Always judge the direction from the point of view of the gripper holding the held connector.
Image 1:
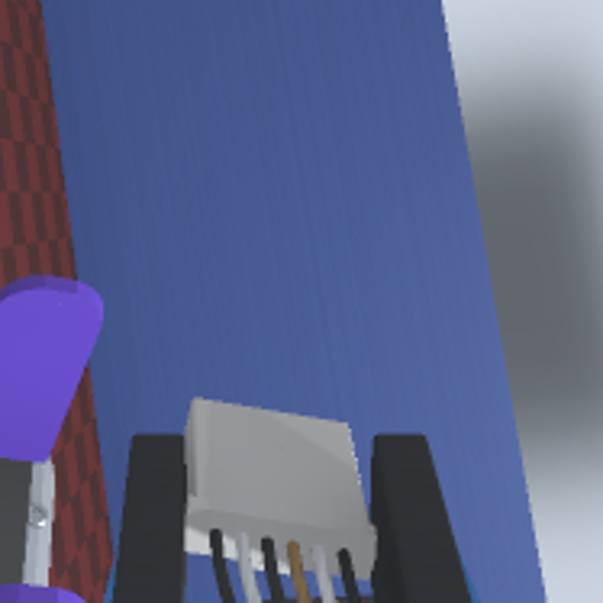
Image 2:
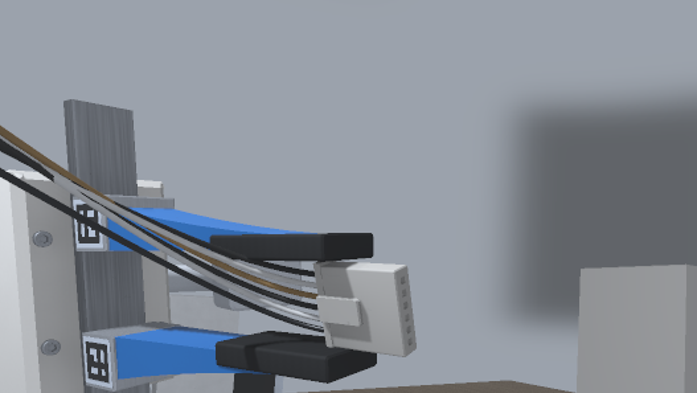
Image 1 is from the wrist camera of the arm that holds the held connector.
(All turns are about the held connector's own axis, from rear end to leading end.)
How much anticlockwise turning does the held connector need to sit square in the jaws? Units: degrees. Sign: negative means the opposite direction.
12

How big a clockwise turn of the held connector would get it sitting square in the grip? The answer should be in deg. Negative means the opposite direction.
-12
